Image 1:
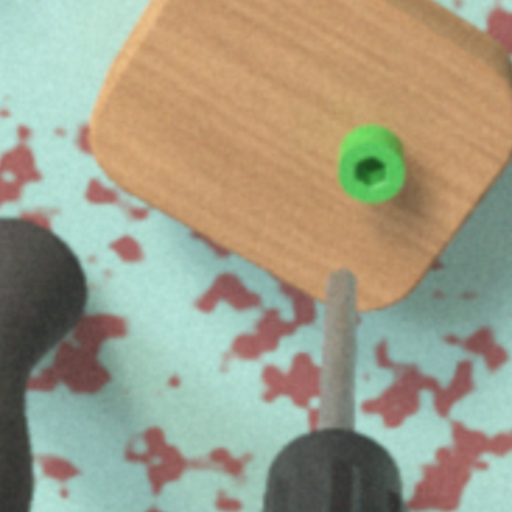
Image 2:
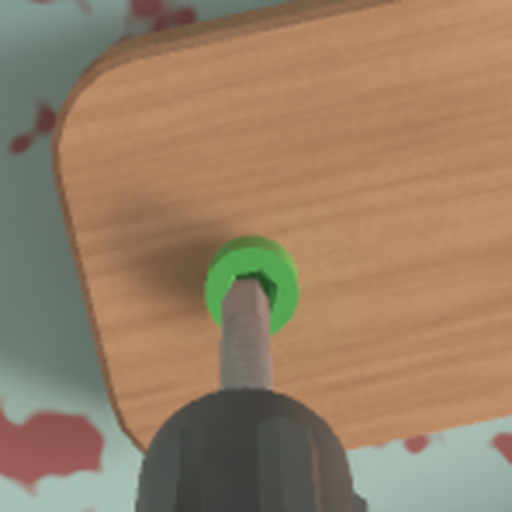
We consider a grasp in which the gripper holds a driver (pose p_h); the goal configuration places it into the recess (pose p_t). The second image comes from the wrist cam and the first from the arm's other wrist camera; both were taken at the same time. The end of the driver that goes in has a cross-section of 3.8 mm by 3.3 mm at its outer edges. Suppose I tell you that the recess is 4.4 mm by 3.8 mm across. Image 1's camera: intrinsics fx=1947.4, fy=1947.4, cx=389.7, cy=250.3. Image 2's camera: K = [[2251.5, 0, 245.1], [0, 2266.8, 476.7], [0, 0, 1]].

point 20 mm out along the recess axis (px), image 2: (250, 347)
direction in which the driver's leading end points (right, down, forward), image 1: [-0.01, -0.43, 0.90]
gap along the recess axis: 22.3 mm
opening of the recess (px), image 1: (371, 173)
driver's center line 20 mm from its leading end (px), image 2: (245, 372)

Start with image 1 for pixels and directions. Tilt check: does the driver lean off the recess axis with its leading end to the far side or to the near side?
far side
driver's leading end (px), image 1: (341, 280)
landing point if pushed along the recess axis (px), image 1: (348, 197)
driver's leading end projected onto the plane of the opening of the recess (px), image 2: (247, 244)
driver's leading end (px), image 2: (245, 299)

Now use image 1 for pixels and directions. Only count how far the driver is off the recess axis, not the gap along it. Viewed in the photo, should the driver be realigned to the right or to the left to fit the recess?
Right

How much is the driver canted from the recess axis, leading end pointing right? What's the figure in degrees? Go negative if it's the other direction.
-1

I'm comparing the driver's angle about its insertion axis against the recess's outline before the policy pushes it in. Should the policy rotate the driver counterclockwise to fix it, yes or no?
Yes.

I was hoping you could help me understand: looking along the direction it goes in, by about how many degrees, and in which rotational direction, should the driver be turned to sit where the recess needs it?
13° counterclockwise
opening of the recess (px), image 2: (251, 293)

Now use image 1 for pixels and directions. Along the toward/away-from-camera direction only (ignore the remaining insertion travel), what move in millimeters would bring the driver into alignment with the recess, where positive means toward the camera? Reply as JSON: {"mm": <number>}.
{"mm": 3.7}

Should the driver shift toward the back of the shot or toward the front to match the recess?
Toward the front

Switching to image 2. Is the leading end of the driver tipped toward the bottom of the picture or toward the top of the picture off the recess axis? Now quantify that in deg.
2° up

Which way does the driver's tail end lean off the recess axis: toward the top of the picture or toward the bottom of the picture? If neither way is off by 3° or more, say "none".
none

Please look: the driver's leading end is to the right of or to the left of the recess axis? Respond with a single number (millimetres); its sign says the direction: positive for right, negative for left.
-0.4
